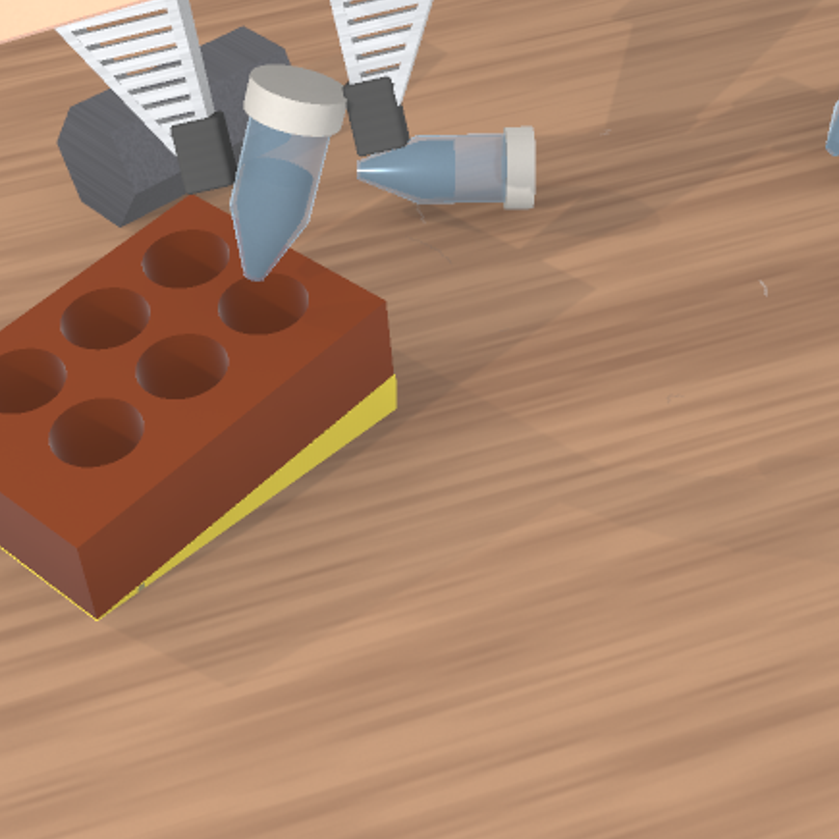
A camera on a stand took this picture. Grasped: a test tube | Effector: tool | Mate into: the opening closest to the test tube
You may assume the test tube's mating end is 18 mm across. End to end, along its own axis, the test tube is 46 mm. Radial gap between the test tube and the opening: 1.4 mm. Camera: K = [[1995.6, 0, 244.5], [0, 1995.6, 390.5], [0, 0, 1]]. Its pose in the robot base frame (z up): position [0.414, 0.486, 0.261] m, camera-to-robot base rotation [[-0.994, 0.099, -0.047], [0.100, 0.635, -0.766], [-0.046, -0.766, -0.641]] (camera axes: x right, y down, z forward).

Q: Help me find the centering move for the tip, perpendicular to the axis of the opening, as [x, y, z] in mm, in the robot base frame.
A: [-1.1, 0.1, 0.1]
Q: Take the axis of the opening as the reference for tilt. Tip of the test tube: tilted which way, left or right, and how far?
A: 21° to the left
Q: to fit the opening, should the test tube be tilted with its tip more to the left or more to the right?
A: right
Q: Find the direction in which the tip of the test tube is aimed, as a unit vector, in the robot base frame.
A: [0.27, 0.16, -0.95]
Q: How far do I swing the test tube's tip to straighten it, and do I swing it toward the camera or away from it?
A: 14°, away from the camera
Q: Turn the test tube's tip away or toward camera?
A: away
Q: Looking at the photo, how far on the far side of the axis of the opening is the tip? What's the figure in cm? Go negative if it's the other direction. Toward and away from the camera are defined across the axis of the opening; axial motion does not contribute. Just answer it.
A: 0.0
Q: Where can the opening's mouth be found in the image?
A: (263, 303)
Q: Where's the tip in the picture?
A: (254, 276)
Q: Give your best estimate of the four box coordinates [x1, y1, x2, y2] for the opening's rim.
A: [218, 273, 308, 334]
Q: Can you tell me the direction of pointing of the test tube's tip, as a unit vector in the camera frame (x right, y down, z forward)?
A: [-0.21, 0.86, 0.47]
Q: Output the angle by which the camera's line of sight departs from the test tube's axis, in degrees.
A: 65
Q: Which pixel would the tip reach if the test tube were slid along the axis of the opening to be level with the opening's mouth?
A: (258, 303)
